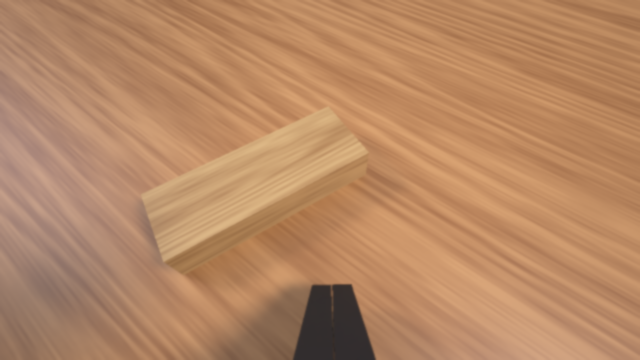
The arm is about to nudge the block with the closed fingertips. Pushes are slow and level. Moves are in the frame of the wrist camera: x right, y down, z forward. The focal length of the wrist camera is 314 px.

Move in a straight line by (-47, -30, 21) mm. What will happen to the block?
It slides, and turns clockwise by about 35° (seen from above).

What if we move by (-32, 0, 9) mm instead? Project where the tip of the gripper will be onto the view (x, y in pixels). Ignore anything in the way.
(233, 291)
